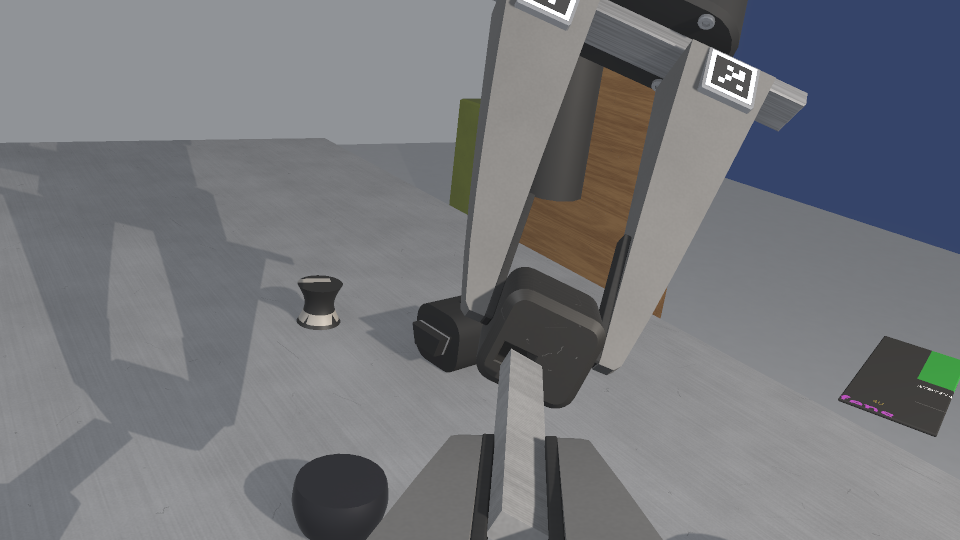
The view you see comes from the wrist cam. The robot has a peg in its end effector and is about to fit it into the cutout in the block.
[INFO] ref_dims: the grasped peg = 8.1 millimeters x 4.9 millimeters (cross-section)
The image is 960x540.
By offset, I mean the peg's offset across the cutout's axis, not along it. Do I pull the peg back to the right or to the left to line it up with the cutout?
left
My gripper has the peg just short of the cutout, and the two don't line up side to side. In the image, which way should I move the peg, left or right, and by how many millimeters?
Left, 1.3 mm
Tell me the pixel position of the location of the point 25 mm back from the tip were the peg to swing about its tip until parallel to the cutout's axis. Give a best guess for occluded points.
(520, 415)
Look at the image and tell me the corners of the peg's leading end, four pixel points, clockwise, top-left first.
(511, 348), (542, 366), (530, 383), (500, 365)
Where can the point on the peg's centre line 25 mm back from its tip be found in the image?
(520, 415)
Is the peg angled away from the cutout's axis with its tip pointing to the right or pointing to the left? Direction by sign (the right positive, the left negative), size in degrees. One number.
0
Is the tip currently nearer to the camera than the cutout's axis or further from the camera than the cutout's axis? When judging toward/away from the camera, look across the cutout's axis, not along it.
nearer
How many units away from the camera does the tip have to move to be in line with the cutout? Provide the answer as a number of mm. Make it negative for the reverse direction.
1.0
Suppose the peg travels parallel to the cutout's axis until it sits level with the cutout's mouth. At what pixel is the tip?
(521, 354)
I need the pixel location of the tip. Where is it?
(521, 366)
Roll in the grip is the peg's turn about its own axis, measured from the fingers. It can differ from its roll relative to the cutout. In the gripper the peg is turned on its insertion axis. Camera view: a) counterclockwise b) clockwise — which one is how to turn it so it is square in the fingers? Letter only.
a
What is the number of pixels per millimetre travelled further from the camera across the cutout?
4.0
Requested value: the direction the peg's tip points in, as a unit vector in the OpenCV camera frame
[0.06, -0.27, 0.96]
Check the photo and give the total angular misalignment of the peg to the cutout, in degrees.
0
